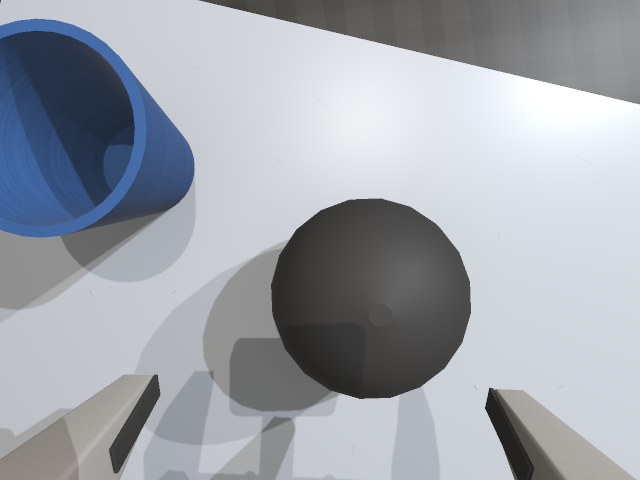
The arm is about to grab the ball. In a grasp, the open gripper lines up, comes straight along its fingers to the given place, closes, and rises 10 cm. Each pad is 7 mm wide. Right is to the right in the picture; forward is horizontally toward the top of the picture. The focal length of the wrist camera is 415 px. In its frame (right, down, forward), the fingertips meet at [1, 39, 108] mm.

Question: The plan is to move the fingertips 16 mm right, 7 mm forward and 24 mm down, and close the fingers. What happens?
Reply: It slips out of the fingers as they lift.

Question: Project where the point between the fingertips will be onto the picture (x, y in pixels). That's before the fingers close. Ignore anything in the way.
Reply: [372, 338]

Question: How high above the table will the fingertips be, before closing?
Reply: 65 mm
